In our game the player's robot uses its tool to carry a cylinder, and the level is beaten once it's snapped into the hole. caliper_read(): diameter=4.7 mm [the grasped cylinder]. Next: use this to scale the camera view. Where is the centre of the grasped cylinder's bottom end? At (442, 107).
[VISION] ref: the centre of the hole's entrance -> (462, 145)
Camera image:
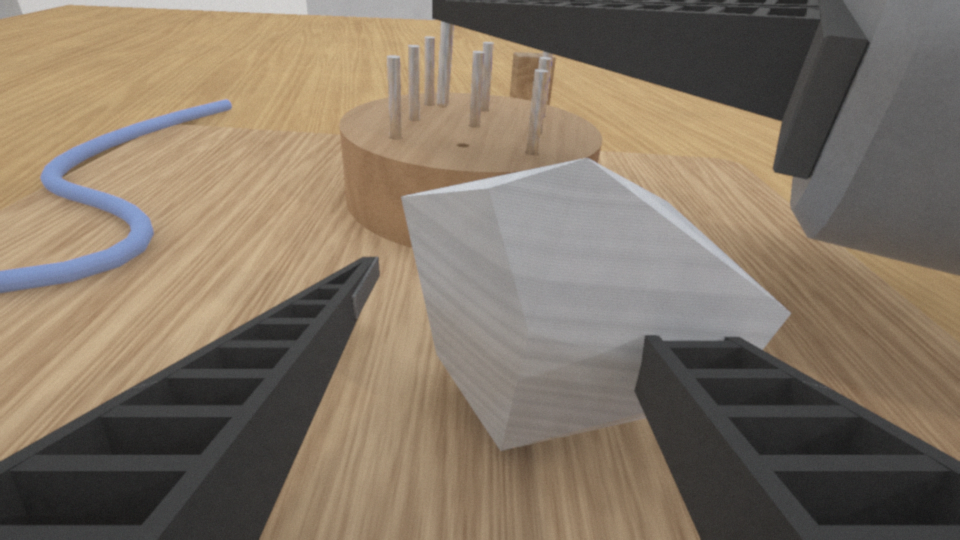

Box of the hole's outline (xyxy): [456, 143, 469, 147]
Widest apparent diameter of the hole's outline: 13 px
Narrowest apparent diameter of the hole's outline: 4 px
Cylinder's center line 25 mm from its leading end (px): (446, 34)
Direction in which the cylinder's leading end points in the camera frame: [-0.10, 0.87, 0.48]
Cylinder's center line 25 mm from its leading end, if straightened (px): (443, 35)
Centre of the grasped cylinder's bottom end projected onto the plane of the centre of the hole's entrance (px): (441, 140)
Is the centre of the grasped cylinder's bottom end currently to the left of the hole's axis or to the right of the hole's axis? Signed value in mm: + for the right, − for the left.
-8.3
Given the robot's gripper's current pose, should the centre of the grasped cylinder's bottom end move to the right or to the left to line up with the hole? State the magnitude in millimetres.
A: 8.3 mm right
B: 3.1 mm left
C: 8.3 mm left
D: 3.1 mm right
A
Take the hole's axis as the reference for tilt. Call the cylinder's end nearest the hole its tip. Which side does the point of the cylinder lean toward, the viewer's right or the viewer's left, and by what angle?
The viewer's left, 2.5°
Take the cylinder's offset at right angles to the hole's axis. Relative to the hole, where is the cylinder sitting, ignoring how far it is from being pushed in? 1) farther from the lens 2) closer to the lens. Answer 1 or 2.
1
